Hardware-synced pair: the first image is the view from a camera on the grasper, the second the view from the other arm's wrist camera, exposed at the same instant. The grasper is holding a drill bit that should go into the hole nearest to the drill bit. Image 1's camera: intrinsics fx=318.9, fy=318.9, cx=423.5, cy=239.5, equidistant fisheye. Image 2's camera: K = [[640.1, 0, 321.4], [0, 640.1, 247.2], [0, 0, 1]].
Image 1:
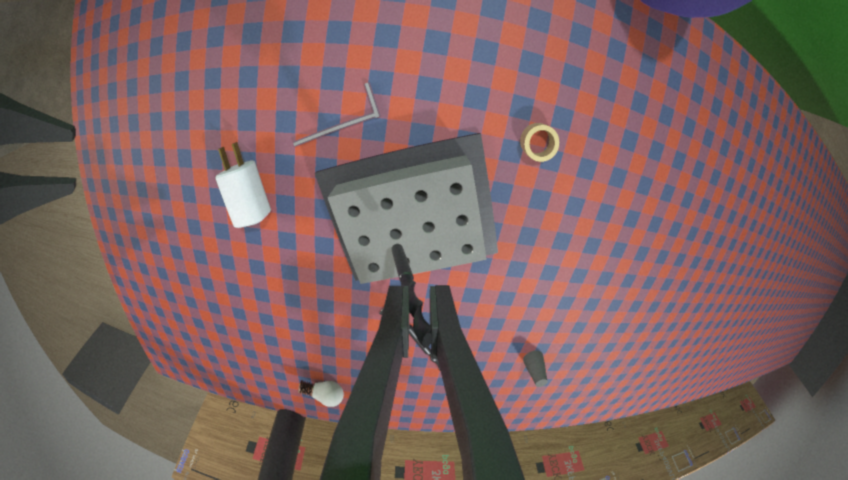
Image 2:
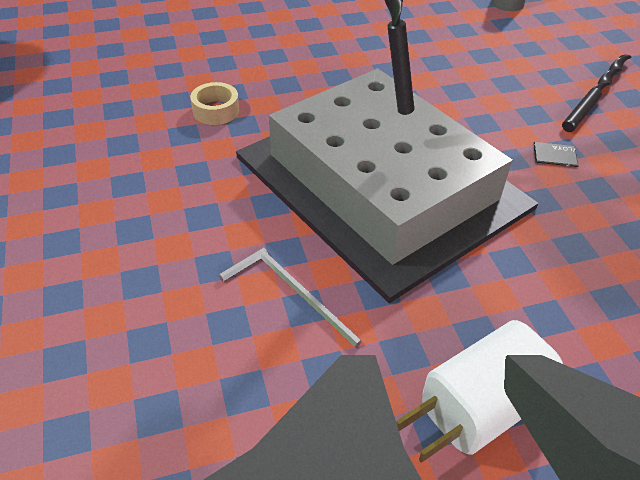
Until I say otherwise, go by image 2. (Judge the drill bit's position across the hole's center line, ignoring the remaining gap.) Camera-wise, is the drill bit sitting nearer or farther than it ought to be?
farther

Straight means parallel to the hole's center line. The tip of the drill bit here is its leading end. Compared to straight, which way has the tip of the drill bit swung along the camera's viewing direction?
Toward the camera

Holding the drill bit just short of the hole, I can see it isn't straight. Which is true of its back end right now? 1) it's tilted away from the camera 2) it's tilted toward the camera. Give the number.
1

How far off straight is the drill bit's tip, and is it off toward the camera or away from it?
4°, toward the camera

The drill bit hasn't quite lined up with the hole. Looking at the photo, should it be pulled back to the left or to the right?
It should be pulled back to the right.

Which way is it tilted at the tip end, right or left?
right

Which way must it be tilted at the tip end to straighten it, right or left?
left

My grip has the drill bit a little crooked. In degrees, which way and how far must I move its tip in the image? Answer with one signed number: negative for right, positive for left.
13°
